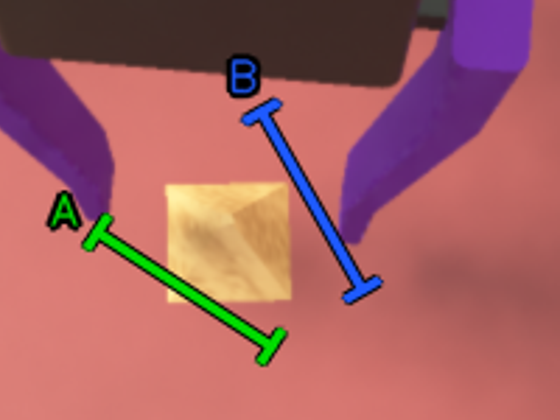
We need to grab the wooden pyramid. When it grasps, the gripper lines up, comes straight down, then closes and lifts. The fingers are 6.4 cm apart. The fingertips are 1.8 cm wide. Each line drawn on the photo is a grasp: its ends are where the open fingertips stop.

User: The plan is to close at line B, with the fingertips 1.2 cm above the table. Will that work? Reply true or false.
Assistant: false
